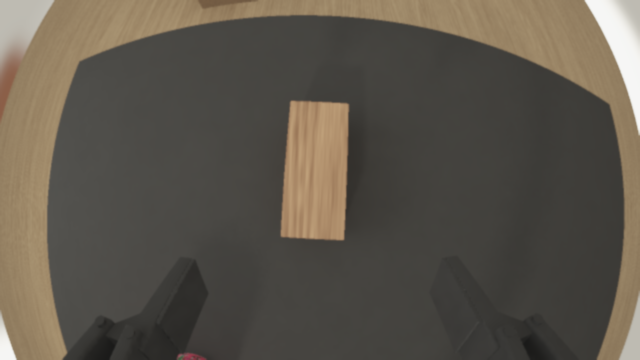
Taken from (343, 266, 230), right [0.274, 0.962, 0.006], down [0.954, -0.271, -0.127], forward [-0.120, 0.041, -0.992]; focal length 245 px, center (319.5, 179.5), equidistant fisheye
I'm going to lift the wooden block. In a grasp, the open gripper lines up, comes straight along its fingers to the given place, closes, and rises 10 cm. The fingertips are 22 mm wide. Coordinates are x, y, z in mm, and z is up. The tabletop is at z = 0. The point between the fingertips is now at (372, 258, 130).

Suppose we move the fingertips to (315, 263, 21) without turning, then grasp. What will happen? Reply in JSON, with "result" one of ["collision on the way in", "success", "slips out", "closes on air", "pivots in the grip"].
{"result": "success"}

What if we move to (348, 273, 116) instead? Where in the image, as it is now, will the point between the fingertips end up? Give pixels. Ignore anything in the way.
(335, 218)

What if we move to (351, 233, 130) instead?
(248, 250)

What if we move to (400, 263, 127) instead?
(345, 333)
